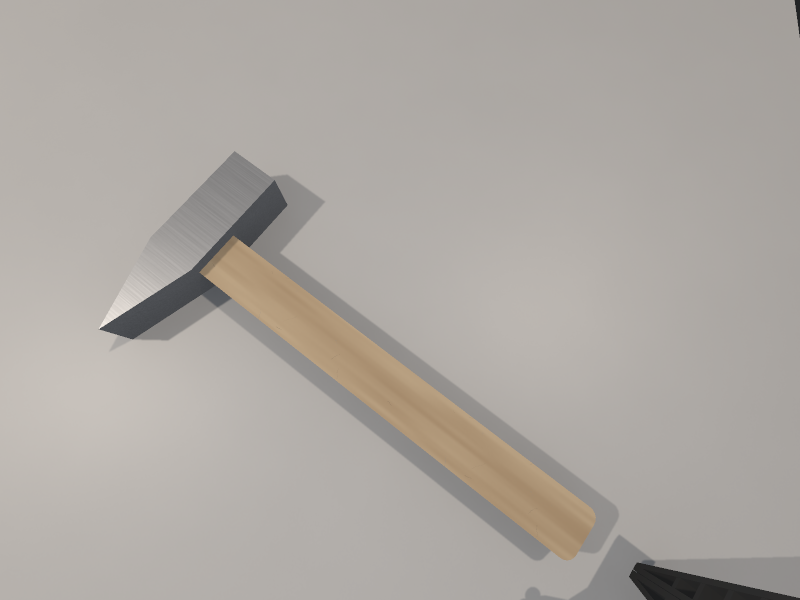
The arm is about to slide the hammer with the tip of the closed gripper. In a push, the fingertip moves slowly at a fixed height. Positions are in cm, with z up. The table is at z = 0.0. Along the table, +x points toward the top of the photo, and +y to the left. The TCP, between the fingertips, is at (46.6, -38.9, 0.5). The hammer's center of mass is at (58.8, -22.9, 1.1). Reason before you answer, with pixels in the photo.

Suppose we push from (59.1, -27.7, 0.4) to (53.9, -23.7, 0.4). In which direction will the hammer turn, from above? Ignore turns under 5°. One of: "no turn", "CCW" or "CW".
Center of mass: (227, 254)
Path: (346, 252) to (242, 376)
Looking along the push, its line passes 3.6 cm left of the center of mass.
Pushing on the left turns it clockwise.
Answer: CW
